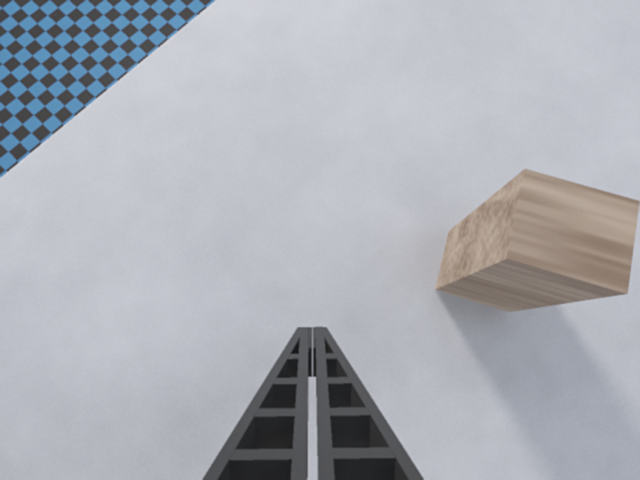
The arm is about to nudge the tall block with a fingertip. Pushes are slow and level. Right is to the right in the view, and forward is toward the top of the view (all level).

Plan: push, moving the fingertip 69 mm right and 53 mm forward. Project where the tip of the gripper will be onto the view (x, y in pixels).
(485, 205)

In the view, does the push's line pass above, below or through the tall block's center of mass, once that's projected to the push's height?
Above it

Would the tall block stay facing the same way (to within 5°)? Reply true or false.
false

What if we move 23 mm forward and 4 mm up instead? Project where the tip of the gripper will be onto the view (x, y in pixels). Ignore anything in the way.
(312, 277)

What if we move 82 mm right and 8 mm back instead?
(535, 362)
